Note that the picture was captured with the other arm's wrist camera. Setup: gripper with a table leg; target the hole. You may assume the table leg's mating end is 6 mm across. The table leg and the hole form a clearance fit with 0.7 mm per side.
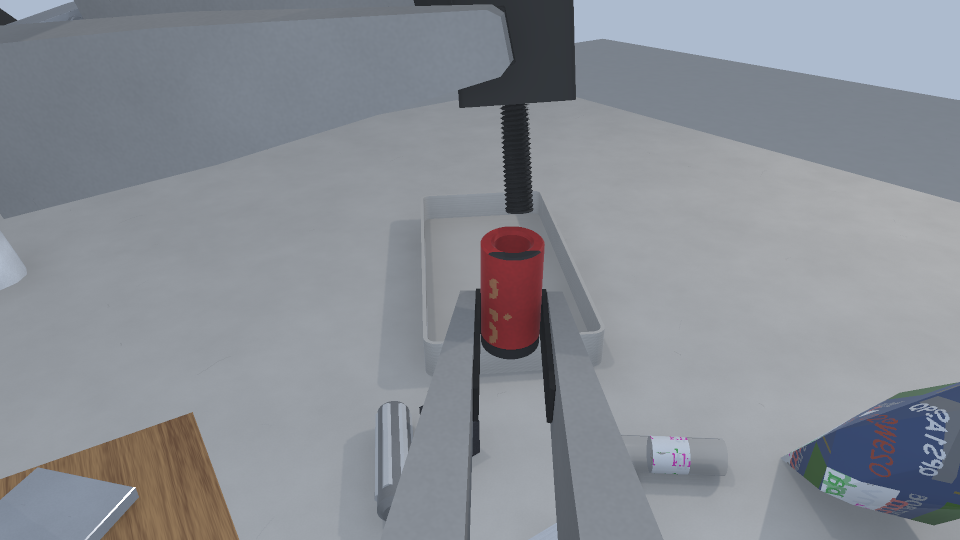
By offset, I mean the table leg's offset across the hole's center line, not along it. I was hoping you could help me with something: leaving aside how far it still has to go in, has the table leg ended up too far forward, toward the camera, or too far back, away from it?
back
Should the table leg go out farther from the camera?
No
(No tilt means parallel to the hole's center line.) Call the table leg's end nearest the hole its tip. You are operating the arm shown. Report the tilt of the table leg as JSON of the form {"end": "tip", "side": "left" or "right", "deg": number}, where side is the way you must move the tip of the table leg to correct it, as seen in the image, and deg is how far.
{"end": "tip", "side": "left", "deg": 5}
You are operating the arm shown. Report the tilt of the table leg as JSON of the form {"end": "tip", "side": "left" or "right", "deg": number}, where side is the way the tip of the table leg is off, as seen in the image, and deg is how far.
{"end": "tip", "side": "right", "deg": 5}
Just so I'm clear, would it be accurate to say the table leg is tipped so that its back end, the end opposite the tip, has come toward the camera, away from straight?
No
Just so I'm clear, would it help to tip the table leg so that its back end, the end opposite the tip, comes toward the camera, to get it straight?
Yes
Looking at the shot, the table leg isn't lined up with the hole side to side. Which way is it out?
Right
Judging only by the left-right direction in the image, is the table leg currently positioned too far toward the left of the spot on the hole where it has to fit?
No
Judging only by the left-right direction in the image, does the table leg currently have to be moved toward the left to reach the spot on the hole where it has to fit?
Yes
